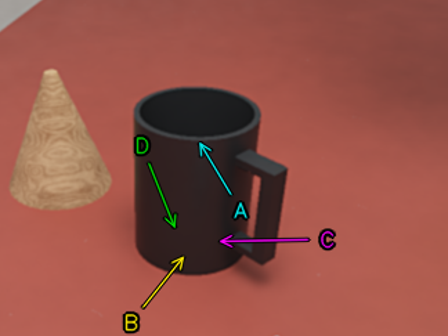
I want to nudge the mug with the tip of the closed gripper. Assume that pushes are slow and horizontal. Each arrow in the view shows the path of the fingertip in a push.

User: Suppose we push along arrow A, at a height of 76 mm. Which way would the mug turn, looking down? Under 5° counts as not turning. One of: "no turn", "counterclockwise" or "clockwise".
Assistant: no turn

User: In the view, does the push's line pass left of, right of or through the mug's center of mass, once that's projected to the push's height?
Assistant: Through it

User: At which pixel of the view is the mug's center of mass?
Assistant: [199, 192]

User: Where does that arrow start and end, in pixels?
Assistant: From [231, 194] to [200, 143]
